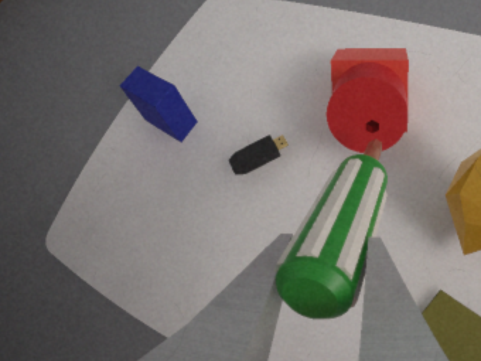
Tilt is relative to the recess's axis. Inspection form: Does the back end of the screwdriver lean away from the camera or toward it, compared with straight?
The back end leans 3.8° toward the camera.
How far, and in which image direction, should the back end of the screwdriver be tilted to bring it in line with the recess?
7.4° to the right
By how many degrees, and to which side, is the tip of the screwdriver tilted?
7.4° to the right
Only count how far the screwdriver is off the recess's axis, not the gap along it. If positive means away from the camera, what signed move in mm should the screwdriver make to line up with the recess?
-1.8 mm
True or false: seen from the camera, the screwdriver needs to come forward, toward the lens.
True
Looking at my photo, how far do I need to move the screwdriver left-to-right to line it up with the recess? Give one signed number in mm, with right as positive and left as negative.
-2.5 mm
